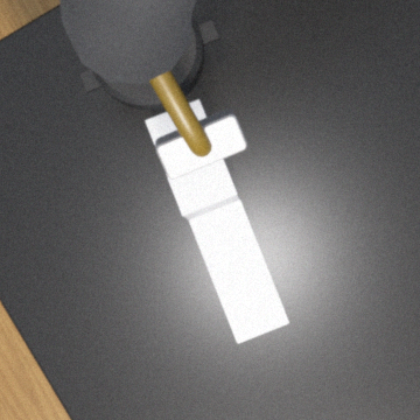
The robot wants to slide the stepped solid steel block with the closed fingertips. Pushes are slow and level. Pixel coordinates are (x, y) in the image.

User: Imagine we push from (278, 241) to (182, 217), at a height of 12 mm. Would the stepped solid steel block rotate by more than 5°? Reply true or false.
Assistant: true
